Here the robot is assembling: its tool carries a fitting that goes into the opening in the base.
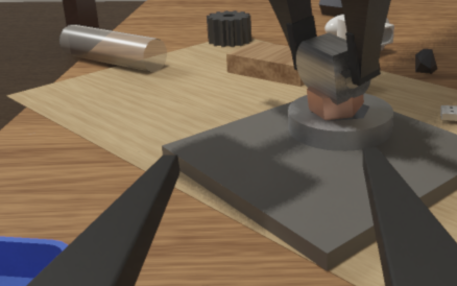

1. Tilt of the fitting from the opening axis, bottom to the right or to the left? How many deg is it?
right, 6 degrees
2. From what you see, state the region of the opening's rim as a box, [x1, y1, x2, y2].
[311, 98, 369, 120]
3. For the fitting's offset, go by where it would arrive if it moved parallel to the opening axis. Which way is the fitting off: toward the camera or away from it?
Toward the camera, 4.7 mm.
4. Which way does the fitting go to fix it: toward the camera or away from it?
Away from the camera, 4.7 mm.
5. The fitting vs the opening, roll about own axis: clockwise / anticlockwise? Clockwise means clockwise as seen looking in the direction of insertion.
clockwise
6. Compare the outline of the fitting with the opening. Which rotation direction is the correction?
Counterclockwise
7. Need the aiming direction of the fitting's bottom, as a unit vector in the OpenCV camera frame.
[0.10, 0.88, 0.46]
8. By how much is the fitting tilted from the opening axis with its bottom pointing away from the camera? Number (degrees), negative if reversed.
6
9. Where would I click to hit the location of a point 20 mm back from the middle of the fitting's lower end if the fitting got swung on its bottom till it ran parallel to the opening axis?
[337, 70]
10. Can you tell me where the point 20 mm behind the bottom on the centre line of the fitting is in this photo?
[333, 72]
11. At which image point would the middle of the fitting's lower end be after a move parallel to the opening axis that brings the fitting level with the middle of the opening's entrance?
[336, 112]
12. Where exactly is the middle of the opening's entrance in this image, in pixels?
[340, 109]
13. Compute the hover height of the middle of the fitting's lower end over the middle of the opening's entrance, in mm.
2.8 mm
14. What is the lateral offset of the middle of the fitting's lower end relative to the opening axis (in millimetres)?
5.2 mm
